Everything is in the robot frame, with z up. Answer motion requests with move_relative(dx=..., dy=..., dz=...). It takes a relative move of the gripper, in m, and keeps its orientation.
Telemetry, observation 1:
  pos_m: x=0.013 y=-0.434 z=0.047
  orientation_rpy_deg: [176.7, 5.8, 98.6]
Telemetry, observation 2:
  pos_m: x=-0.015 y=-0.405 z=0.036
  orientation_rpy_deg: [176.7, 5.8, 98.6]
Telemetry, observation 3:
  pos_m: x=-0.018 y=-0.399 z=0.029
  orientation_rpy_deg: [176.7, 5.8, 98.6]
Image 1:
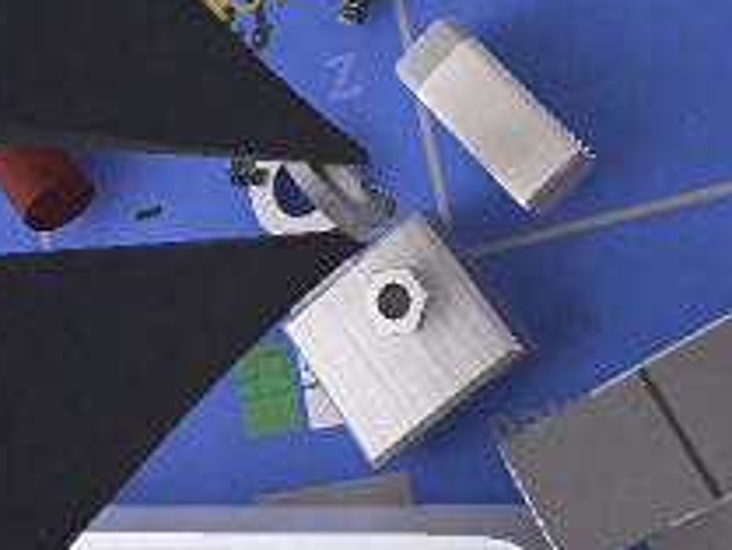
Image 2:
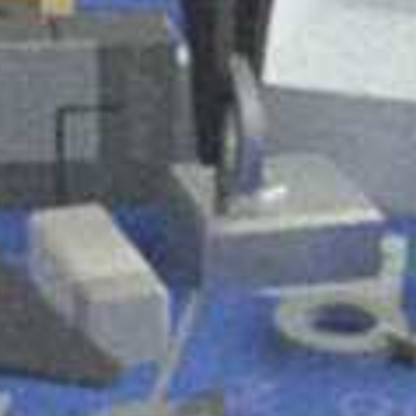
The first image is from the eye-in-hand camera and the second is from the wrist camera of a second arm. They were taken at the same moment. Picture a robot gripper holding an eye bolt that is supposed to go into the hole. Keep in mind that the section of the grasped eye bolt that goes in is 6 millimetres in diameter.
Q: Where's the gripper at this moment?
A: x=-0.018 y=-0.399 z=0.029
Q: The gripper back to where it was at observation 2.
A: move_relative(dx=0.003, dy=-0.006, dz=0.007)
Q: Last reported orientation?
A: [176.7, 5.8, 98.6]
